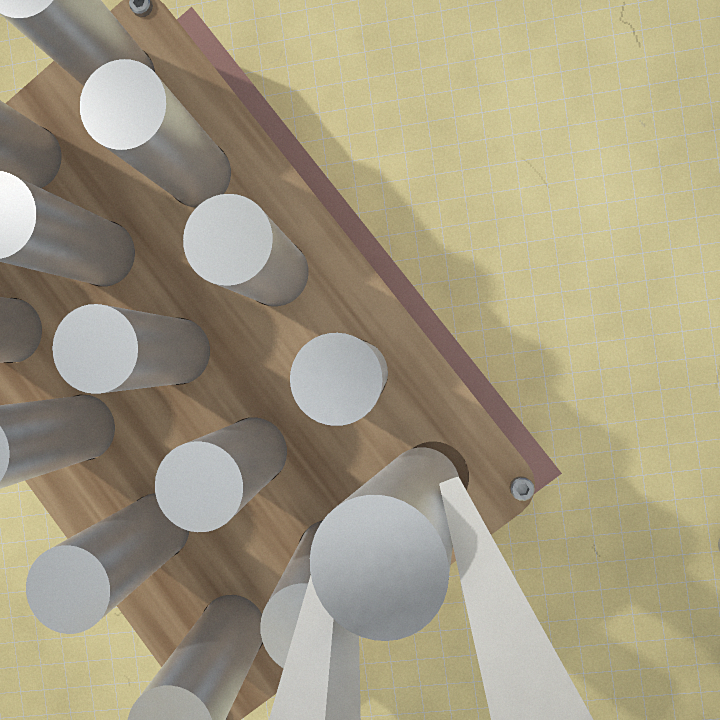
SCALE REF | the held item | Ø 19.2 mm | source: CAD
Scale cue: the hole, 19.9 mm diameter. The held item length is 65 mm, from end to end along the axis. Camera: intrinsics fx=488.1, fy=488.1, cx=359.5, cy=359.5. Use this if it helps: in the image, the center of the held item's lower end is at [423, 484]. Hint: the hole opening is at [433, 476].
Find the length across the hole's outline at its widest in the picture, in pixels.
71
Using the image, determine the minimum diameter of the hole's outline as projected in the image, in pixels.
69
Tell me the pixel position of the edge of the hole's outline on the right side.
[469, 477]
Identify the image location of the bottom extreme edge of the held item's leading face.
[422, 521]
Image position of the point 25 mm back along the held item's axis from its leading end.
[411, 504]
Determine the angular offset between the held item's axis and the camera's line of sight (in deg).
11.3
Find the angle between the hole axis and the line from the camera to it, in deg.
14.2
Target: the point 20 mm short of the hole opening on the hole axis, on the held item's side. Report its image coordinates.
[439, 496]
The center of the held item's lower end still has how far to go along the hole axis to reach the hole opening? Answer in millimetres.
Unclear when looking along the axis: roughly 0 to 12 mm. A look from the side would help.
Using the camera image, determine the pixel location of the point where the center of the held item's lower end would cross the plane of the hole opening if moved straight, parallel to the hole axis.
[421, 475]
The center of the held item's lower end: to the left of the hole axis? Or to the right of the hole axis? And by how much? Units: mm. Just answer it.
3.5 mm left
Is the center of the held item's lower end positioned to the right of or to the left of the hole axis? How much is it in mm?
3.5 mm left
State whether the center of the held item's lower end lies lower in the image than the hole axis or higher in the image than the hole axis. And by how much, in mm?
0.2 mm higher
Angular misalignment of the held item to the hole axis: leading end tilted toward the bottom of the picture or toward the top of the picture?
Down
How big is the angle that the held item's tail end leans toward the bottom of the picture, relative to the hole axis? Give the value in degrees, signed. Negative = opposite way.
-4.5
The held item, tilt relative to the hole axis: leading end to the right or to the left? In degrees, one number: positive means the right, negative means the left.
8.3
